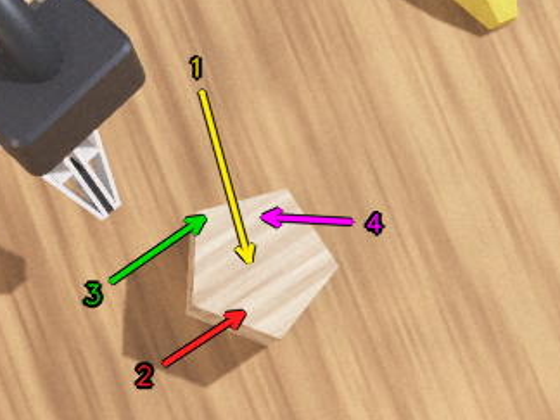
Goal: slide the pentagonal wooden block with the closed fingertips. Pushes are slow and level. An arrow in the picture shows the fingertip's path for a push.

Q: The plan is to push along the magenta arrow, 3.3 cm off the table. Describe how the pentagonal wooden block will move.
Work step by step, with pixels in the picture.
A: The push goes from (350, 221) to (264, 217).
In the picture, it goes mostly left.
The center of mass is at (253, 268). Projected to the push's height, it's at (256, 265).
The push's line passes above the center of mass.
Pushing left, above the center of mass, turns it counterclockwise.
Answer: It slides, and turns counterclockwise by about 35° (seen from above).
